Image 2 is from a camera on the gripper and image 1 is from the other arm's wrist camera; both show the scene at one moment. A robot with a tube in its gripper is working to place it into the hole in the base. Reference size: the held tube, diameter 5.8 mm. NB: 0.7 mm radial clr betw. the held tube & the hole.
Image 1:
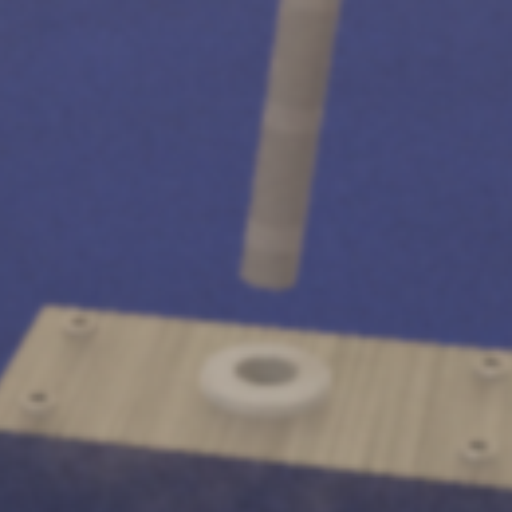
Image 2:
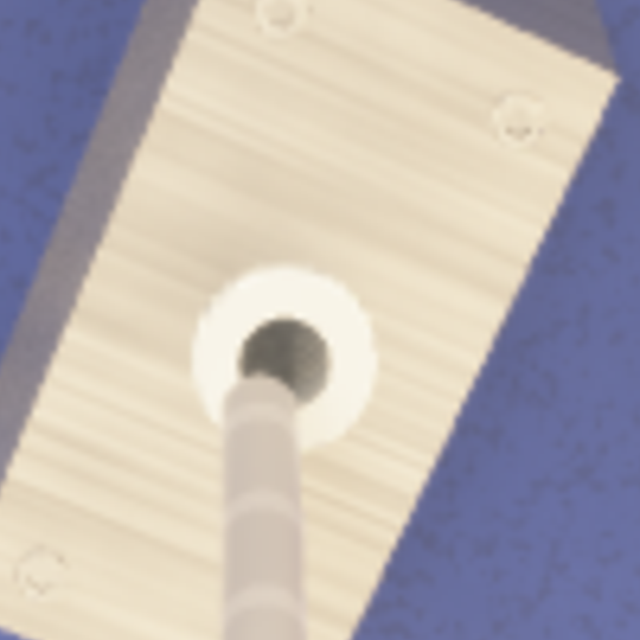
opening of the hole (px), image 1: (266, 370)
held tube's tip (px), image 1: (268, 277)
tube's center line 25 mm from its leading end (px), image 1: (303, 50)
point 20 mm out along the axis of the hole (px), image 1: (272, 199)
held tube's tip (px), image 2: (259, 412)
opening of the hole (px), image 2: (284, 364)
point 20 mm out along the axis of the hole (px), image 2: (289, 462)
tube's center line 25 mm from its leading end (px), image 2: (263, 585)
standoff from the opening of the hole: 12.1 mm
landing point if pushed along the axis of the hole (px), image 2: (257, 355)
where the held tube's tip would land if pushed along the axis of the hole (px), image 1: (264, 379)

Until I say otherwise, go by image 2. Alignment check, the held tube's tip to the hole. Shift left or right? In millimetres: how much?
right, 2.0 mm

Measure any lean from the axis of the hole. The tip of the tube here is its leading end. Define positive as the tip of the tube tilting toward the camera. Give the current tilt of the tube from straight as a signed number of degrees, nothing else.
7
